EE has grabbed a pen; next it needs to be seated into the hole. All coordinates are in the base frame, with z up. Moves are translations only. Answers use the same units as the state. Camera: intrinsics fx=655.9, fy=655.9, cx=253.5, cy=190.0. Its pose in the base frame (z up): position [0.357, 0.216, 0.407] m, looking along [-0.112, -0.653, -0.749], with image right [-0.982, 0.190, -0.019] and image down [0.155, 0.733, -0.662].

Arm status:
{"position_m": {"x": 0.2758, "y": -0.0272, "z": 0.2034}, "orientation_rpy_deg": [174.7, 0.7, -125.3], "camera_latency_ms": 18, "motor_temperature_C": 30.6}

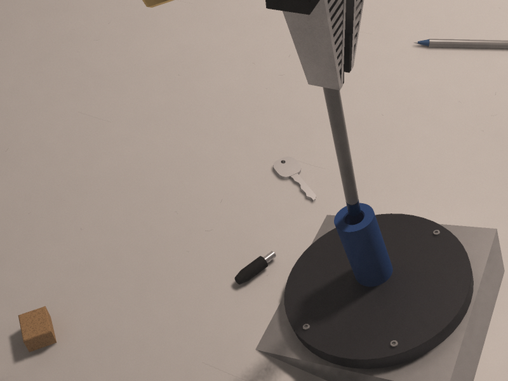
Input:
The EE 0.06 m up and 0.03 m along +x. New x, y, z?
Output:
{"x": 0.3058, "y": -0.0272, "z": 0.2634}
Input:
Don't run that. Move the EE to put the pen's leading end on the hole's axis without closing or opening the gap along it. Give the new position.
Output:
{"x": 0.2775, "y": -0.0236, "z": 0.2037}
